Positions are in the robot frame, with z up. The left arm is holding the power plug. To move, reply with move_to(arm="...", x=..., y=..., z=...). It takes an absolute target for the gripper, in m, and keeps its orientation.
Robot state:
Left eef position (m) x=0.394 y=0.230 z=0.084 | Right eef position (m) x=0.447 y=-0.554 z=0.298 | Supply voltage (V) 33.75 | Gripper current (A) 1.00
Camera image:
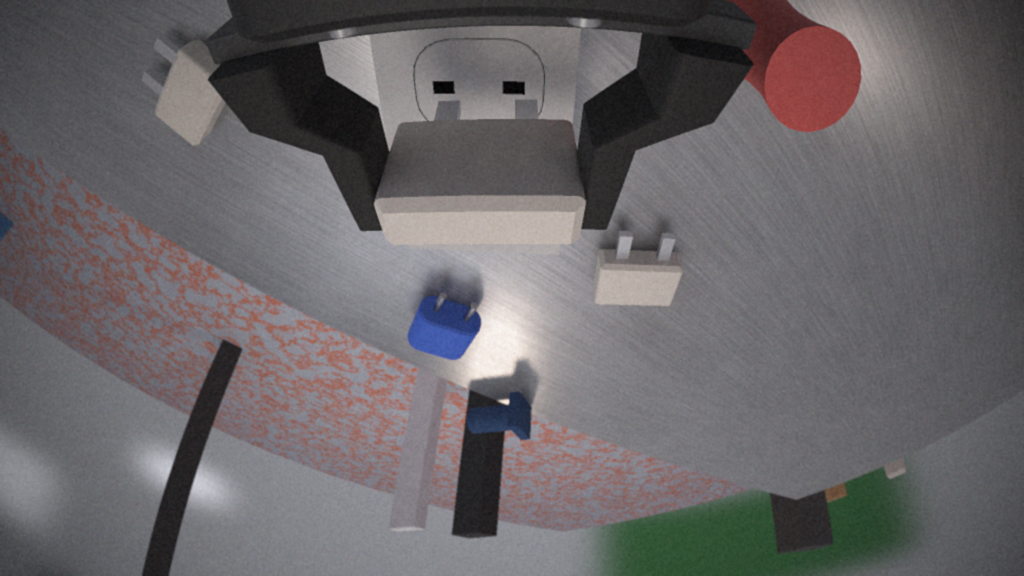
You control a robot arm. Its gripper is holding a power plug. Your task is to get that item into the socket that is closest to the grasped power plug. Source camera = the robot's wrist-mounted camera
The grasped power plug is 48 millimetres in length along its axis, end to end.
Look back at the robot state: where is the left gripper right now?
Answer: x=0.394 y=0.230 z=0.084
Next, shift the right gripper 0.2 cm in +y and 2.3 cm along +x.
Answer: move_to(arm="right", x=0.470, y=-0.552, z=0.298)
